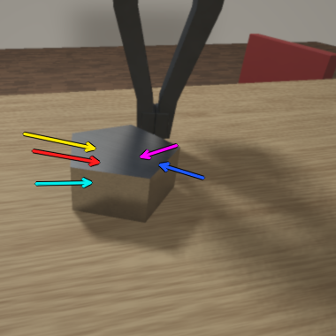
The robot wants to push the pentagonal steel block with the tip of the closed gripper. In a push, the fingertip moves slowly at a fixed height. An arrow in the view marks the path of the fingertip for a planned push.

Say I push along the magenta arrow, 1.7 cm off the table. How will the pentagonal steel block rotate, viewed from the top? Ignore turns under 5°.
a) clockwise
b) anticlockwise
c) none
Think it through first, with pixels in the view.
The push goes from (176, 145) to (141, 156).
In the view, it goes mostly left.
The center of mass is at (119, 168).
The push's line passes through the center of mass.
Pushing left, through the center of mass, slides it with almost no turn.
Answer: c
